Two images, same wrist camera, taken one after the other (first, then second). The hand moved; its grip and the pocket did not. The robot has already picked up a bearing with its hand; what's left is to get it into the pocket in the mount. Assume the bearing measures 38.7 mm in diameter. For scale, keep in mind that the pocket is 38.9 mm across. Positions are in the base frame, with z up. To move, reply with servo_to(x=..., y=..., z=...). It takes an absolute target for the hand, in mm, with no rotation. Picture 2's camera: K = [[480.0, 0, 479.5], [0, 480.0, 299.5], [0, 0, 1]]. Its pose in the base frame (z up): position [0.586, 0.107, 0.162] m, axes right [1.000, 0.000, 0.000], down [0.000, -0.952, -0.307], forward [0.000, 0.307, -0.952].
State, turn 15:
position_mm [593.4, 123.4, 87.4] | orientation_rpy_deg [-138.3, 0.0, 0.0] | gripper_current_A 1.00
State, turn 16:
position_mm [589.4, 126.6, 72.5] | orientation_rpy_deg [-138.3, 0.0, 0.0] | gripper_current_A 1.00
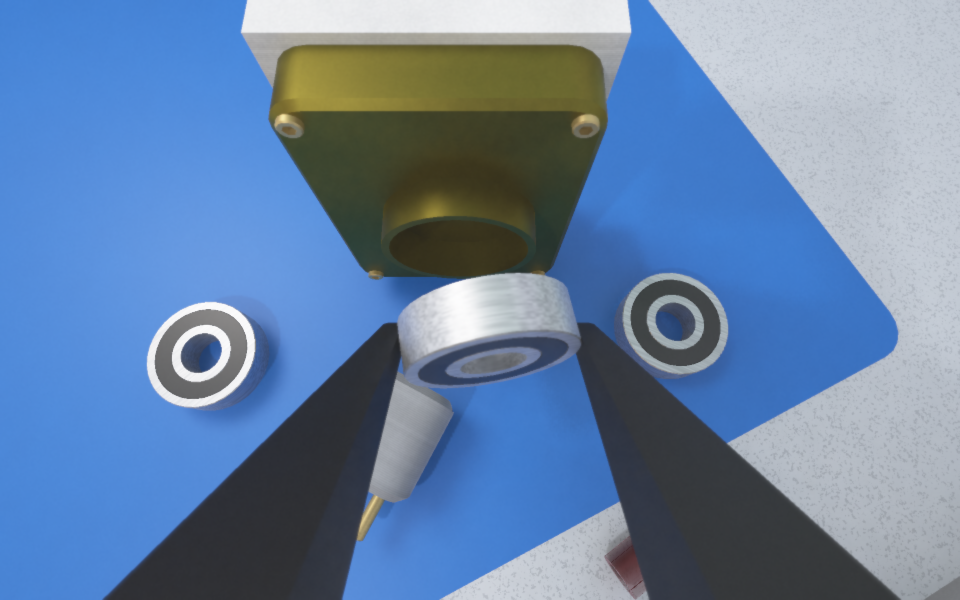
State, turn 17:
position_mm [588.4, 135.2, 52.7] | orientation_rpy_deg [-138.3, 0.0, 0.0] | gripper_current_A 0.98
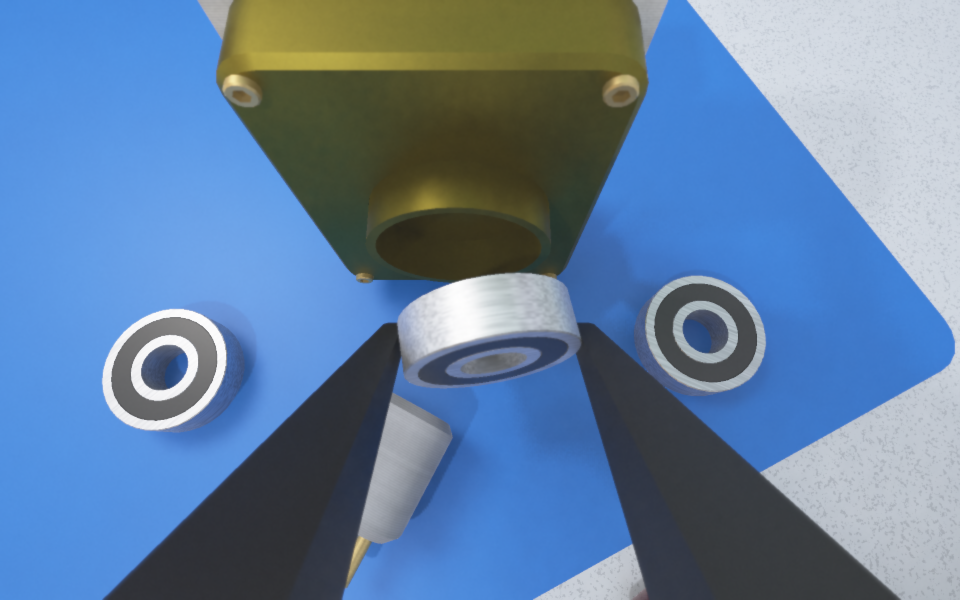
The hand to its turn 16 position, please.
servo_to(x=589.4, y=126.6, z=72.5)
